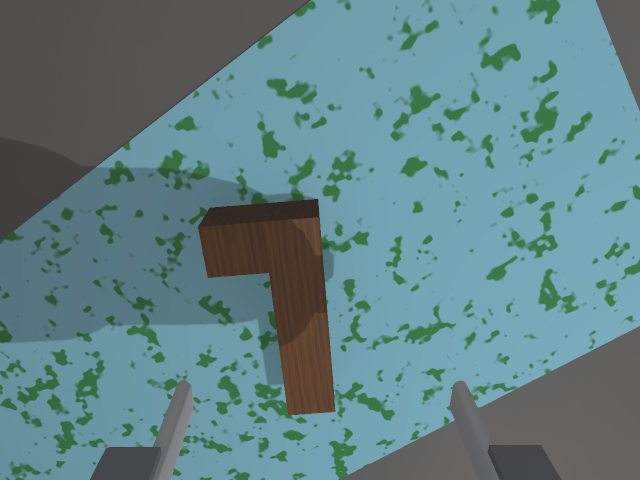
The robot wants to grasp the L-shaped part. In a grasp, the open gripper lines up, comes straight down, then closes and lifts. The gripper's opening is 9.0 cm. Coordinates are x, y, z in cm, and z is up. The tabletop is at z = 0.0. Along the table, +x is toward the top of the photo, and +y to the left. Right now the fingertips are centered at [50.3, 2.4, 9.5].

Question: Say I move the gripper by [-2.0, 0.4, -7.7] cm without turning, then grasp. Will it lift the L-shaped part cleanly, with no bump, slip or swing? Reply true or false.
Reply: false

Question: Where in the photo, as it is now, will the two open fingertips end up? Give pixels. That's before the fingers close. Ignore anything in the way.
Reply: [223, 322] and [396, 323]

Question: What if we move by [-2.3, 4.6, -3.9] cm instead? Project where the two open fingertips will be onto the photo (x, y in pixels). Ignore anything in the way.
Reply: [114, 376] and [318, 376]

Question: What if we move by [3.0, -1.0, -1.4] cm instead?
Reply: [220, 300] and [476, 301]
